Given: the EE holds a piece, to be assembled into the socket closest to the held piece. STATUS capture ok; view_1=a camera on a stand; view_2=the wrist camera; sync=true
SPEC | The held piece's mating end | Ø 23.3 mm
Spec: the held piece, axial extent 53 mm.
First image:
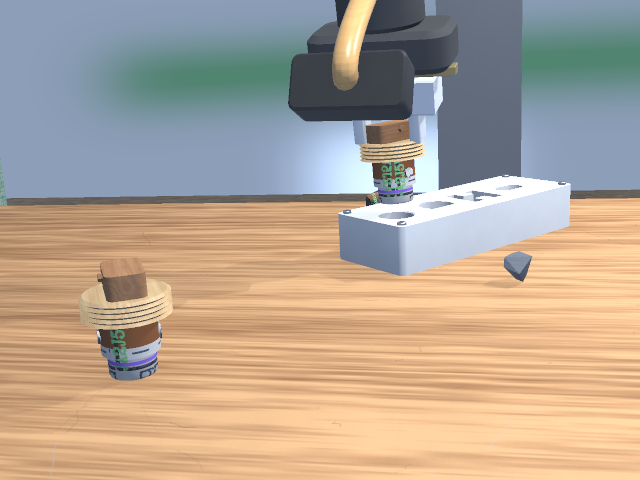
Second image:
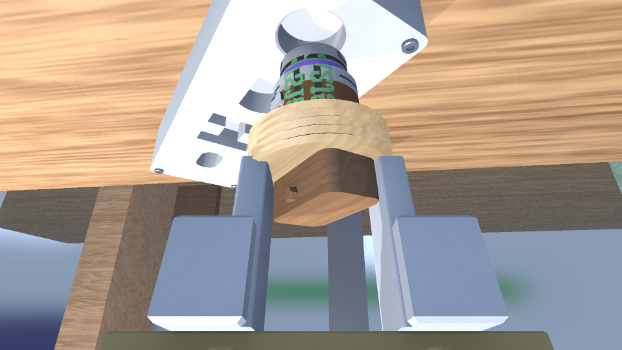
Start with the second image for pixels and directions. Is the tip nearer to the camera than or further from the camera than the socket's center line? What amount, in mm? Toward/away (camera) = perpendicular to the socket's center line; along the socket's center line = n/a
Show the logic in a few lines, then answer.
The second image: tip at (313, 67), socket at (311, 39)
The first image: tip at (396, 200), socket at (396, 214)
Let g be the gap along the axis, d the offset away from the second image's camera, and s the offset to the right in the second image
s ≈ 0.4 mm
In the second image it looks 8.8 mm out along the axis: 0.69 g + 0.72 d = 8.8
In the first image it looks 9.4 mm out along the axis: 0.98 g + 0.22 d + 0.05 s = 9.4
Solving: g = 8.7 mm, d = 3.9 mm
So: further, 3.9 mm
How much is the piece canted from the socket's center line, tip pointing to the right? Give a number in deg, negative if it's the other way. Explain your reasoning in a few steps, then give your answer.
Tip at (313, 67)
50 mm back along its center line: (322, 203)
If it were straight, that would be at (313, 203)
The difference has a component of 9.1 px to the right
At about 3.48 px/mm, that's 9.1 / 3.48 = 2.6 mm
Its back end leans asin(2.6 / 50) = 3° that way, so its tip points to the left
So: -3
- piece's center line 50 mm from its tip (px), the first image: (390, 126)
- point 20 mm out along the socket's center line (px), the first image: (395, 185)
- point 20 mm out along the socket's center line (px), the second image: (311, 85)
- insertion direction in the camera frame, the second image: [0.00, -0.92, 0.39]
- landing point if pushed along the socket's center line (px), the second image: (313, 48)
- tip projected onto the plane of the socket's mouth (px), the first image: (396, 213)
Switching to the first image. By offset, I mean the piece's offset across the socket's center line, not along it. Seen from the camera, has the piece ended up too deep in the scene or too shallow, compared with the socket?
Too deep
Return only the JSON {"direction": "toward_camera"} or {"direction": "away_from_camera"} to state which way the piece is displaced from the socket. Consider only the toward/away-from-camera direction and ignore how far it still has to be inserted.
{"direction": "away_from_camera"}
